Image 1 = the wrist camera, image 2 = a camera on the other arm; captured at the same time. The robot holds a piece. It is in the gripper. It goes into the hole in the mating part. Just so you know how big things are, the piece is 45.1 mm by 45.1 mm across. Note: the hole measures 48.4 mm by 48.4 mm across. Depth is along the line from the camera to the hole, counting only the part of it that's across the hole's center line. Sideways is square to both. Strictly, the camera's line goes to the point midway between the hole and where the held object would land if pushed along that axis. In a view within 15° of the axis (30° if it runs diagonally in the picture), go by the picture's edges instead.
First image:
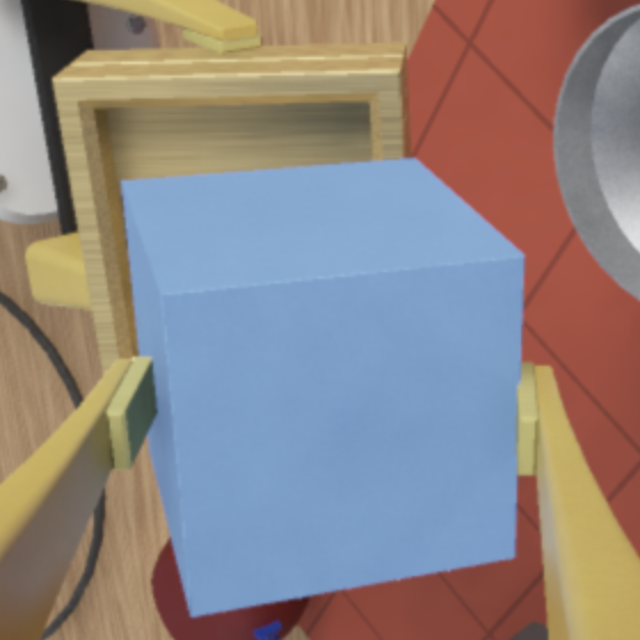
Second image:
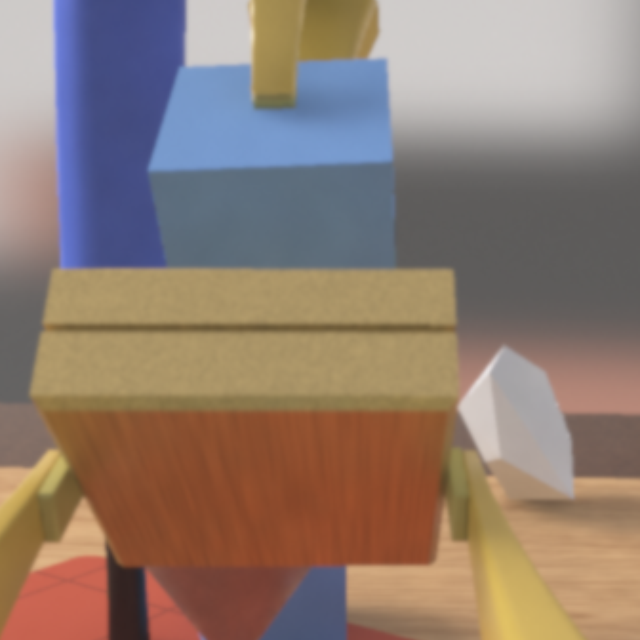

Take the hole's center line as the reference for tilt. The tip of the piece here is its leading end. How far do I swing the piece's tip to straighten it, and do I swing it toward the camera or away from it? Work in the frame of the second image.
19.1°, away from the camera

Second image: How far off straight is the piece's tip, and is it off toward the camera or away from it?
19.1°, toward the camera

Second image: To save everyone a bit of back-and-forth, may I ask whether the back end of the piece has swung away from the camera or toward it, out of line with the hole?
Away

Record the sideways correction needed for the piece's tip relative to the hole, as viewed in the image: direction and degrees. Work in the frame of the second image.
Right, 1.5°

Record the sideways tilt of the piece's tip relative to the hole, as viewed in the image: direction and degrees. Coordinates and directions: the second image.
Left, 1.5°

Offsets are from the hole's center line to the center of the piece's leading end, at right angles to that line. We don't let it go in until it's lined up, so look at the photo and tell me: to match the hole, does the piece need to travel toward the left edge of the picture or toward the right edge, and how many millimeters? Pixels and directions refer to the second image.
Toward the left edge, 1 mm

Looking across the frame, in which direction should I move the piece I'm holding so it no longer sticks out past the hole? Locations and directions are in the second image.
To the left.

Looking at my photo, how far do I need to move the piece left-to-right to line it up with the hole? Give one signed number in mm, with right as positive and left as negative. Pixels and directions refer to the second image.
-1 mm

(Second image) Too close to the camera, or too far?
Too far.

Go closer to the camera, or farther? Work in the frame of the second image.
Closer.
